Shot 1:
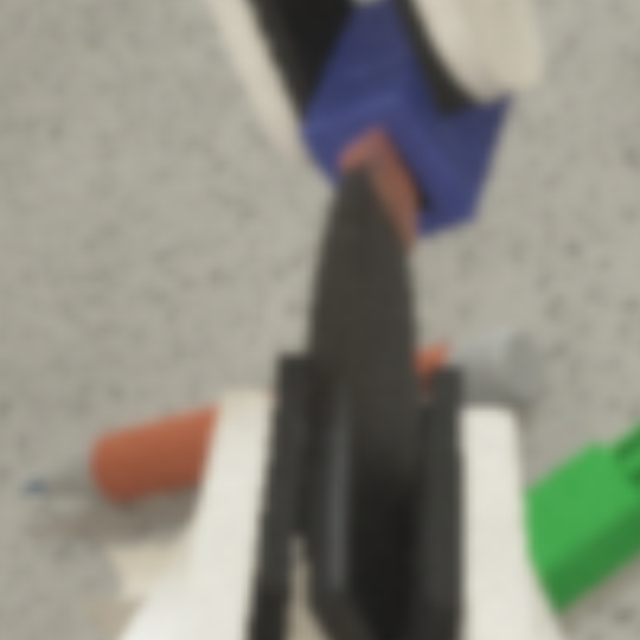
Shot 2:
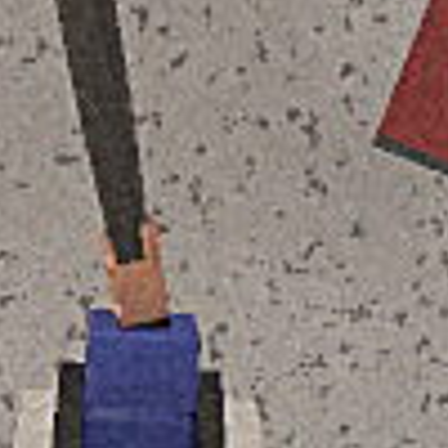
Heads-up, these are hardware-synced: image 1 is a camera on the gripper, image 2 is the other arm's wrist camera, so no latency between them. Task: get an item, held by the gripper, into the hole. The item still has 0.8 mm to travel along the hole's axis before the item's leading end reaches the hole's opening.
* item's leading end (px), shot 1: (375, 172)
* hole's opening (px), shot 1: (386, 178)
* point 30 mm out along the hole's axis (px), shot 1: (302, 399)
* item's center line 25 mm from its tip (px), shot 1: (368, 318)
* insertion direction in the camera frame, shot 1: [0.19, -0.57, 0.80]
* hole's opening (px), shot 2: (143, 322)
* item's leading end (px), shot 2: (144, 316)
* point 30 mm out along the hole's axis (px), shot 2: (162, 10)
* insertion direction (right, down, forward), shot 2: [-0.06, 0.99, 0.13]
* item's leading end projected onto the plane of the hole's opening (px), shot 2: (144, 324)
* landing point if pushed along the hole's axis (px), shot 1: (377, 166)

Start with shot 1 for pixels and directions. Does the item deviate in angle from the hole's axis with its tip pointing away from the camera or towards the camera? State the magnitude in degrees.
away, 11°

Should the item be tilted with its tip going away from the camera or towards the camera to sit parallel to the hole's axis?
towards

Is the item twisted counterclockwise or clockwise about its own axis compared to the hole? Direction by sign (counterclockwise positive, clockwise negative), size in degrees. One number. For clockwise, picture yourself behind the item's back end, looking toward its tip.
-6

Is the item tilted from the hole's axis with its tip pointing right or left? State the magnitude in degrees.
left, 8°

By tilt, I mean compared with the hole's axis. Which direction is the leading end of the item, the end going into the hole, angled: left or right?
left

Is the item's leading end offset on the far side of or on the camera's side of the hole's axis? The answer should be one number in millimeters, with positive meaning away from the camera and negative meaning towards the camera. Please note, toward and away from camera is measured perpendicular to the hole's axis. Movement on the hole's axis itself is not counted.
-1
